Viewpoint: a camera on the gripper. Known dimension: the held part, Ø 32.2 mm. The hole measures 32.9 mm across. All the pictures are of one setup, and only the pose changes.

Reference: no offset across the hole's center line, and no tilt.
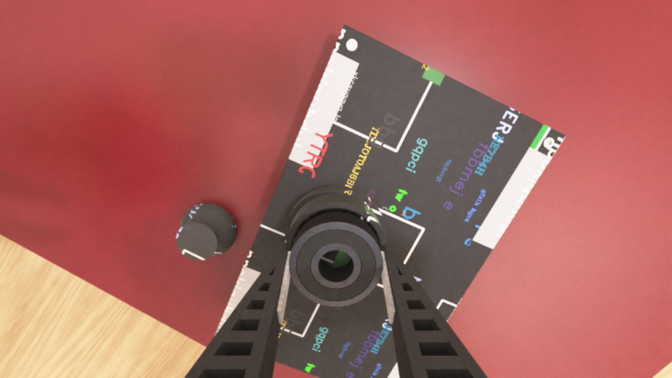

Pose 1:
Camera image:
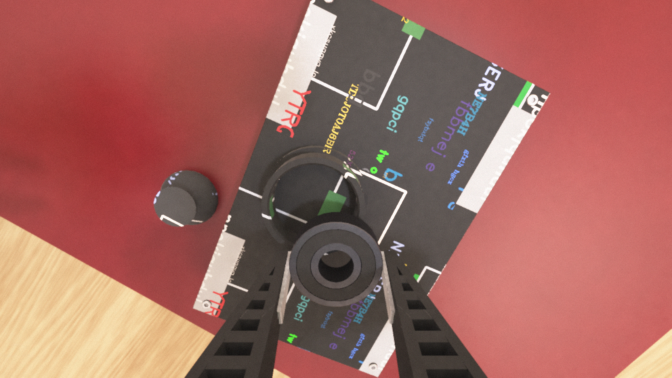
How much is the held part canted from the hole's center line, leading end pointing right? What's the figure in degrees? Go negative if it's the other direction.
0
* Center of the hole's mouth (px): (313, 208)
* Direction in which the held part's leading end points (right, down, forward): [0.00, -0.26, 0.97]
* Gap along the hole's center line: 3 mm

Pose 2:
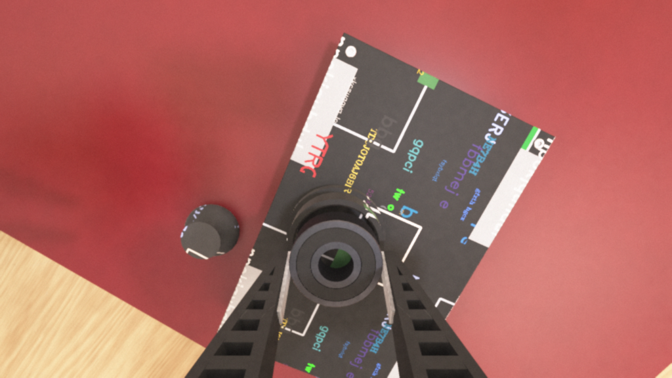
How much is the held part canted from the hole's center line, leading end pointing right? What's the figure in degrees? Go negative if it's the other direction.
0
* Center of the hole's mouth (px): (336, 246)
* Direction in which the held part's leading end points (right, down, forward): [0.00, -0.21, 0.98]
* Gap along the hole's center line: 6 mm

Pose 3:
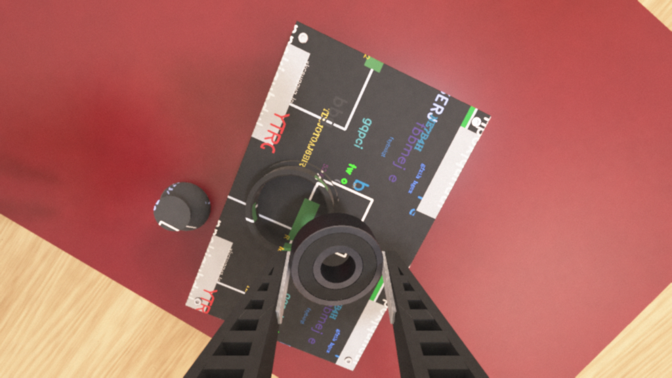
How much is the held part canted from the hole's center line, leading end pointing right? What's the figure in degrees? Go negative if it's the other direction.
-10
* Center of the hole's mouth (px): (289, 213)
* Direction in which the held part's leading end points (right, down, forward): [-0.14, -0.34, 0.93]
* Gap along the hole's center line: 21 mm

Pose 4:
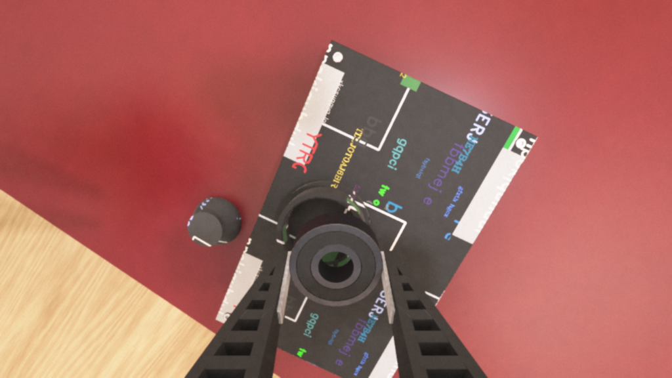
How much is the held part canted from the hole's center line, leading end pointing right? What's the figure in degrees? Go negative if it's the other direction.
-6
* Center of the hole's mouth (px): (320, 236)
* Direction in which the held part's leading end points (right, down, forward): [0.00, -0.30, 0.95]
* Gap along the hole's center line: 15 mm

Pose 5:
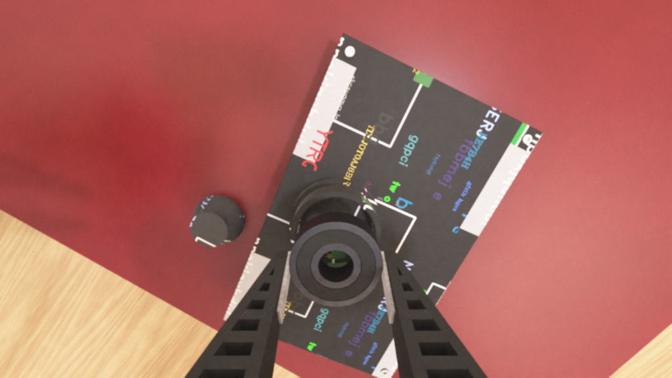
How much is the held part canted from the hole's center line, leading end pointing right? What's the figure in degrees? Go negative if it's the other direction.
0
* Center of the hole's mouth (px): (335, 235)
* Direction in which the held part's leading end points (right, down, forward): [0.00, -0.26, 0.97]
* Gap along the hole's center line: 16 mm
